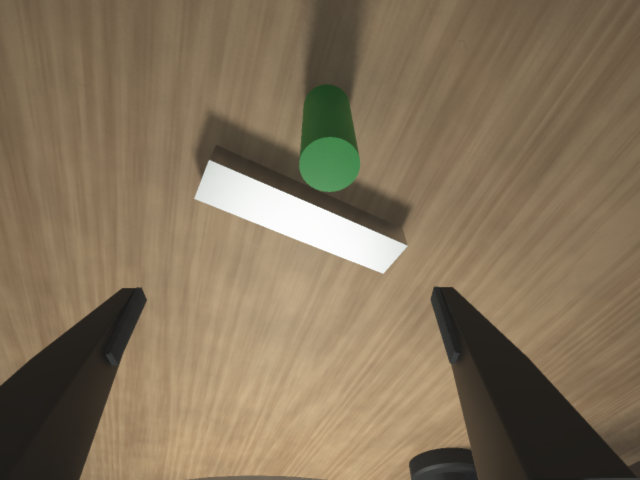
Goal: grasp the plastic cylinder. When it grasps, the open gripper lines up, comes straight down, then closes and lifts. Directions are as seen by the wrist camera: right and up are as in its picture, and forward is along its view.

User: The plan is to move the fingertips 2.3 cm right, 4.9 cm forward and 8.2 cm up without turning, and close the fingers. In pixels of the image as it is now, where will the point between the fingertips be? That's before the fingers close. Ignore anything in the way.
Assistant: [345, 106]

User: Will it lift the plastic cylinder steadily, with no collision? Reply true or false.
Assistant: true

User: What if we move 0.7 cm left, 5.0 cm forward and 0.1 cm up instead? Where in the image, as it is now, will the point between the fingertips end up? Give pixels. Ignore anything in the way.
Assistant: [281, 275]

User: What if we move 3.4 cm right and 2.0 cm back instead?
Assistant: [398, 301]

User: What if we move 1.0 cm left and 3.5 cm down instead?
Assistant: [261, 393]

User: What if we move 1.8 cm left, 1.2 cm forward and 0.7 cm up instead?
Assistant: [243, 269]
